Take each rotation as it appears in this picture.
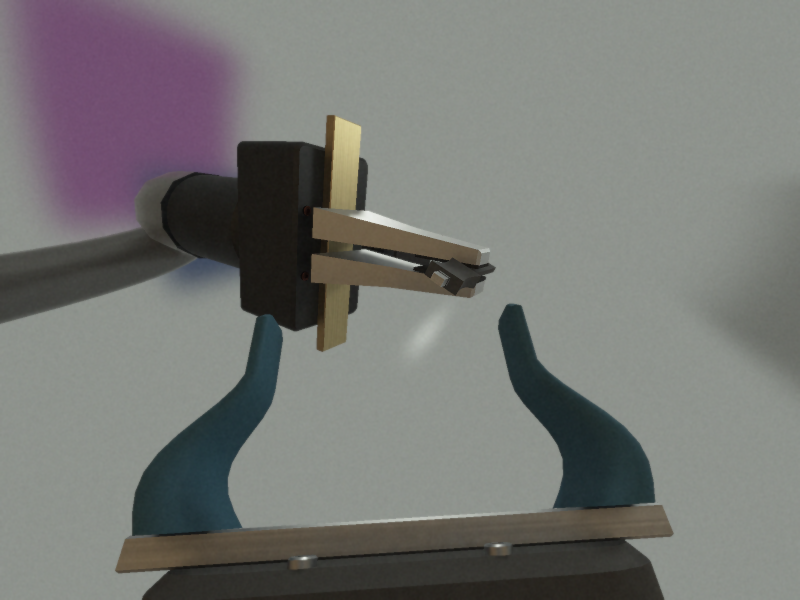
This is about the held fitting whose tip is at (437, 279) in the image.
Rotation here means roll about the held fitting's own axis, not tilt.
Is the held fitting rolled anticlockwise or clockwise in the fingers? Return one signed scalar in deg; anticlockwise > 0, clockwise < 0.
-21

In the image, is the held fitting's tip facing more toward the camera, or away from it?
toward
